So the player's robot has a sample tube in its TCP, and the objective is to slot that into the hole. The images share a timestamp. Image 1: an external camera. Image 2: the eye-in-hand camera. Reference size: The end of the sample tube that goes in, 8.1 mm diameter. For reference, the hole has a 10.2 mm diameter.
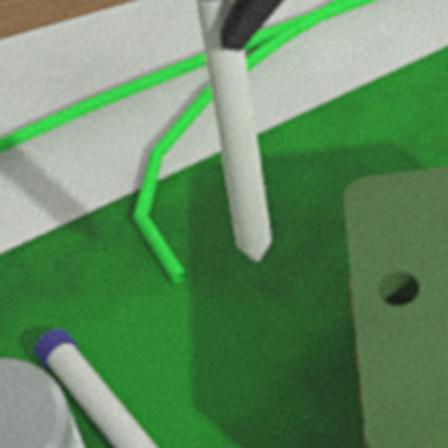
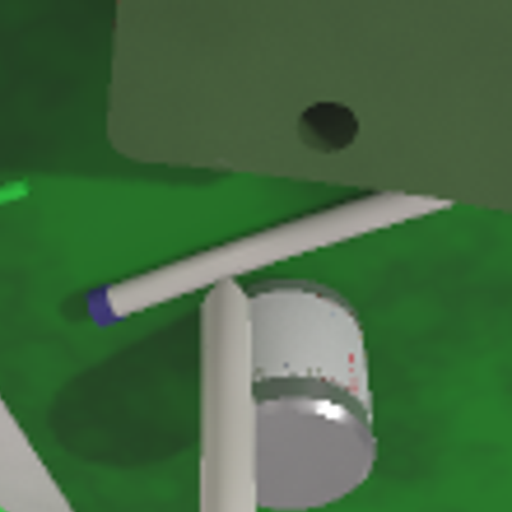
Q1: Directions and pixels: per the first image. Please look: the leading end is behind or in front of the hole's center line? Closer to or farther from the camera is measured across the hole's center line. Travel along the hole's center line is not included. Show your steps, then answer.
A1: The first image: leading end at (256, 257), hole at (398, 288)
The second image: leading end at (226, 280), hole at (327, 127)
Let g be the gap along the axis, d the offset away from the first image's camera, and s the offset to the right in the first image
s ≈ -32.5 mm
In the first image it looks 11.7 mm out along the axis: 0.58 g + 0.82 d + 0.05 s = 11.7
In the second image it looks -21.4 mm across the axis (right is positive): -0.97 d + 0.22 s = -21.4
Solving: g = 2.2 mm, d = 14.7 mm
Final answer: behind
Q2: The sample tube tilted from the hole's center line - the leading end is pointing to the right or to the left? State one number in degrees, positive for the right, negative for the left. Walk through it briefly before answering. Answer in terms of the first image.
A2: Leading end at (256, 257)
50 mm back along its center line: (235, 124)
If it were straight, that would be at (227, 124)
The difference has a component of 8.0 px to the right
At about 4.6 px/mm, that's 8.0 / 4.6 = 1.7 mm
Its tail end leans asin(1.7 / 50) = 2° that way, so its leading end points to the left
Final answer: -2
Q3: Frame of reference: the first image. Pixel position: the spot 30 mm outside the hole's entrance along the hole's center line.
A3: (390, 213)
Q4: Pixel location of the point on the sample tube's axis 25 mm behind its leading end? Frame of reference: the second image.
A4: (227, 371)
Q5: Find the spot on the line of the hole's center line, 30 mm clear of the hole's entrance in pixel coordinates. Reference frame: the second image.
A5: (340, 234)
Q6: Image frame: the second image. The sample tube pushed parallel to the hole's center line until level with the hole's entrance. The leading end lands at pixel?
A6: (226, 270)
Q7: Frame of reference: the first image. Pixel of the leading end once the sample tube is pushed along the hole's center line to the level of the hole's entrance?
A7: (258, 265)
